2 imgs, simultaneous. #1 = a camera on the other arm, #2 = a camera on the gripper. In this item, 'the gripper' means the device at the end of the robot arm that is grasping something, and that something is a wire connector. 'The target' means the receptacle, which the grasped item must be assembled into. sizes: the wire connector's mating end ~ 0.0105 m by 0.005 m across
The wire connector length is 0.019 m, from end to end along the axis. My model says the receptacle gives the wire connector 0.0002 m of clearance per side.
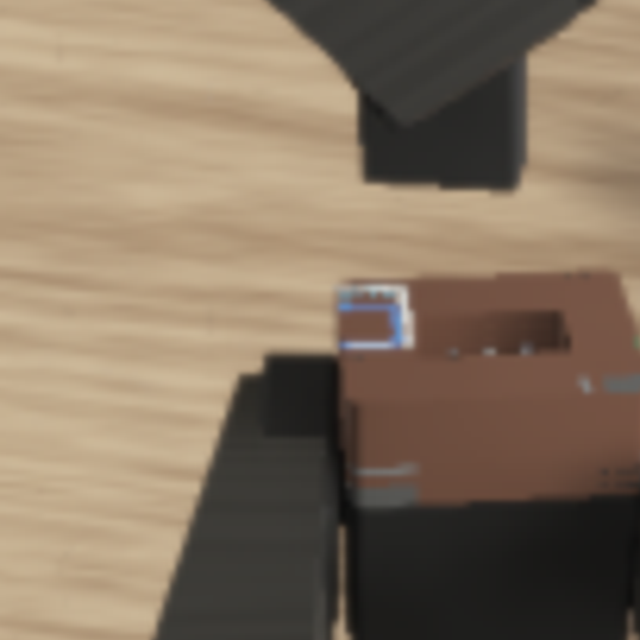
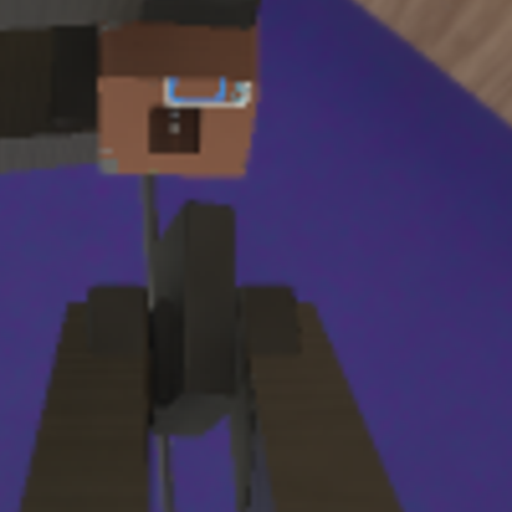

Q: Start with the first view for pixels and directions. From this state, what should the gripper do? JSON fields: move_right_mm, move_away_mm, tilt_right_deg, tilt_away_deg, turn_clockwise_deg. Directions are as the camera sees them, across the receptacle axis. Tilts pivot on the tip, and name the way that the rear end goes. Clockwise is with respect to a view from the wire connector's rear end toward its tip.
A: {"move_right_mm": 3.4, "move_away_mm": -1.3, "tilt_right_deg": 2, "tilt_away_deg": 0, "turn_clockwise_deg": -16}
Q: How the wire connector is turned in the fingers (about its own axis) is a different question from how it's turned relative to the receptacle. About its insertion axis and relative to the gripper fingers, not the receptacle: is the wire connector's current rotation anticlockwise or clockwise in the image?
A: clockwise
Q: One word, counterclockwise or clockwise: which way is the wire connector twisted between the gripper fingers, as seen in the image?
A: clockwise
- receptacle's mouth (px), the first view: (490, 333)
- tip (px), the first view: (444, 172)
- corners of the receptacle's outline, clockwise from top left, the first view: (408, 315), (561, 308), (573, 351), (415, 358)
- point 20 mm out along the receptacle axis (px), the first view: (498, 69)
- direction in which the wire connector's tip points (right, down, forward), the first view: [0.04, 0.81, 0.58]
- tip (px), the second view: (193, 225)
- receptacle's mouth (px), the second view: (175, 130)
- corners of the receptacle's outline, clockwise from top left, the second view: (150, 103), (205, 104), (200, 154), (148, 153)
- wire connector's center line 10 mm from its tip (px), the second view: (193, 323)
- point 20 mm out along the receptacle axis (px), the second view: (173, 318)
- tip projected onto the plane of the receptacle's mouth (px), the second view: (194, 115)
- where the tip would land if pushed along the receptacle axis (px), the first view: (442, 321)
